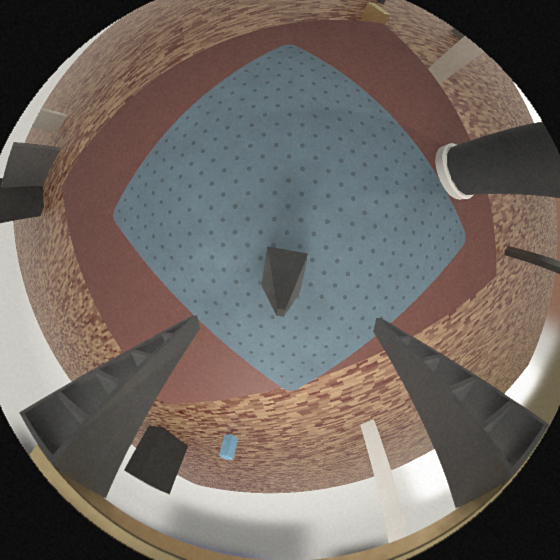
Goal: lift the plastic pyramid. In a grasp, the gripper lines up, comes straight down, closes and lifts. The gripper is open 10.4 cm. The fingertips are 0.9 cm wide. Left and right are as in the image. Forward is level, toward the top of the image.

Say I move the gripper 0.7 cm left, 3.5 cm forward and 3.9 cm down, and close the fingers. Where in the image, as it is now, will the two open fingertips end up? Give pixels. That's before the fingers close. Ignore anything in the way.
[207, 252] and [351, 253]

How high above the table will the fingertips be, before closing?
9.8 cm

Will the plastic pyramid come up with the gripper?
No.

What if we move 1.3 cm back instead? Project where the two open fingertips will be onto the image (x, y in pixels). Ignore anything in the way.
[202, 340] and [370, 343]

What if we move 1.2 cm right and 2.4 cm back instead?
[223, 355] and [382, 354]

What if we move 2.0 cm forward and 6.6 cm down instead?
[227, 266] and [347, 267]

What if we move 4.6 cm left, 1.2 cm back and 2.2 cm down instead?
[163, 317] and [295, 326]

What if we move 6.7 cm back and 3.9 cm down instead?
[229, 364] and [342, 366]

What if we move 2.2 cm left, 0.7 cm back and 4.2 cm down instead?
[197, 303] and [325, 306]

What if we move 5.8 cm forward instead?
[187, 222] and [388, 224]

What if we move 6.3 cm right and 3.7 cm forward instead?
[309, 259] and [457, 266]
